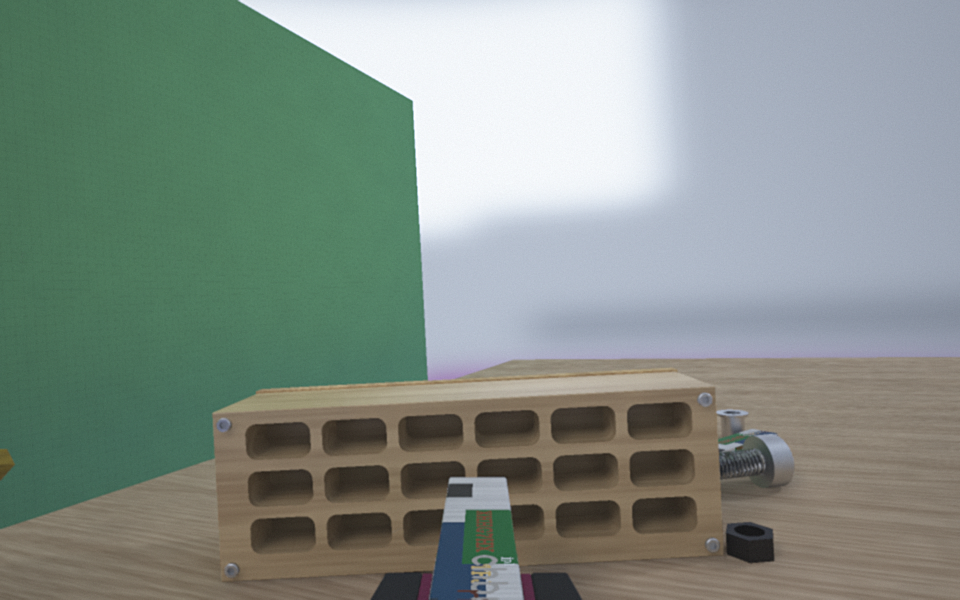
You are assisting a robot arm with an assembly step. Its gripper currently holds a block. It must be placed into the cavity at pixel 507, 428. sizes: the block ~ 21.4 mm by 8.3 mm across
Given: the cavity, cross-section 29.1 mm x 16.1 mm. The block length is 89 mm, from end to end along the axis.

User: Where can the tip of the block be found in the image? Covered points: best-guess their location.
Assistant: (477, 488)

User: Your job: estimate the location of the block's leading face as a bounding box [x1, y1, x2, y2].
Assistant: [449, 477, 506, 499]

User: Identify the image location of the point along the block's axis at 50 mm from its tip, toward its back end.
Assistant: (477, 545)

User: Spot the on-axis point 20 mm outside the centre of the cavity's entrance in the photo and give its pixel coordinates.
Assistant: (509, 439)

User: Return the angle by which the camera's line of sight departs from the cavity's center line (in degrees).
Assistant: 13°

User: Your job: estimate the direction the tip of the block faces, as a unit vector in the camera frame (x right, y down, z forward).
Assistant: [0.00, 0.00, 1.00]

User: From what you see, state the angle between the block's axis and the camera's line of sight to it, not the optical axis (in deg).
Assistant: 18°

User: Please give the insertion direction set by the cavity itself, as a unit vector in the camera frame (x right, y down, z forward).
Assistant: [0.00, 0.00, 1.00]

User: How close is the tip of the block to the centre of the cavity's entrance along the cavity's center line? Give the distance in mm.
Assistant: Hard to tell when looking along the axis: about 26 to 54 mm. A side view would settle it.

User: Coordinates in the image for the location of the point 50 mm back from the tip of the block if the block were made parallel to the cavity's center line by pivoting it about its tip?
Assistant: (477, 545)

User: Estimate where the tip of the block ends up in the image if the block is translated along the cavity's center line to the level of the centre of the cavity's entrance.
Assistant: (478, 457)

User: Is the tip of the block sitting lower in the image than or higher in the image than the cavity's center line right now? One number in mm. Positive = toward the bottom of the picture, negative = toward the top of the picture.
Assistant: 12.6
